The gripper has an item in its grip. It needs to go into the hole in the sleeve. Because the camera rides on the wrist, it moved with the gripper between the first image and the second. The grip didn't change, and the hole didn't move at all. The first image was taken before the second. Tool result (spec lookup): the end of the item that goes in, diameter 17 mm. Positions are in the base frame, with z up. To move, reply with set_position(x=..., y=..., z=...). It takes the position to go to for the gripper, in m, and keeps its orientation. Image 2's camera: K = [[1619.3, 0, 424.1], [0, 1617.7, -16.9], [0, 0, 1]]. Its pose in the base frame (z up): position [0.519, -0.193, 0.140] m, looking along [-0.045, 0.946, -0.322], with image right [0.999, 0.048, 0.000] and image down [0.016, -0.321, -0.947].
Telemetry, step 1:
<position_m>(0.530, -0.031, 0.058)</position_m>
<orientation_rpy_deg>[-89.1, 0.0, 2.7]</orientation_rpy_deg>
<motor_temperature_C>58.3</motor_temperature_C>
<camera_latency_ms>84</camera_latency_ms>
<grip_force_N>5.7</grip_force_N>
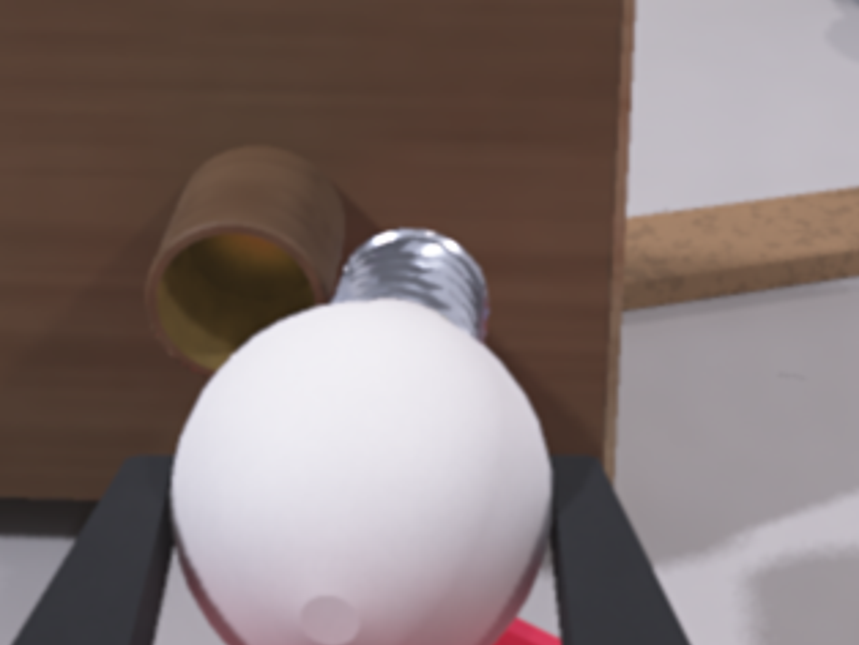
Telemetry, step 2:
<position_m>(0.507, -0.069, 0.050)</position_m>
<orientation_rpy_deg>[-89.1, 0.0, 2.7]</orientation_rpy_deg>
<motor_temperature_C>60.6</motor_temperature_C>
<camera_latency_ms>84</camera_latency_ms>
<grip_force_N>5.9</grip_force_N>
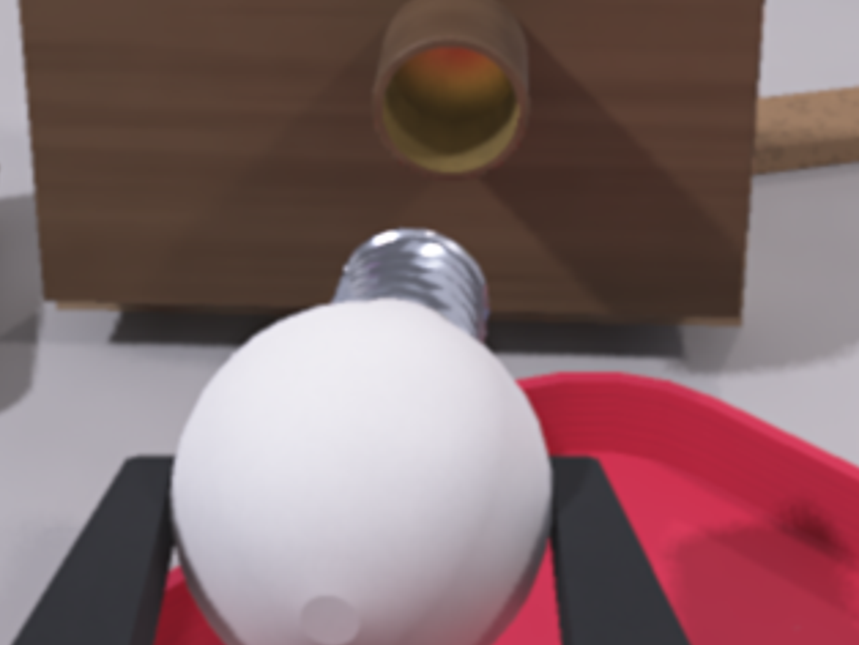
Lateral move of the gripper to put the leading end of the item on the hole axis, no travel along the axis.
set_position(x=0.510, y=-0.069, z=0.054)
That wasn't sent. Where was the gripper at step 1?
(0.530, -0.031, 0.058)
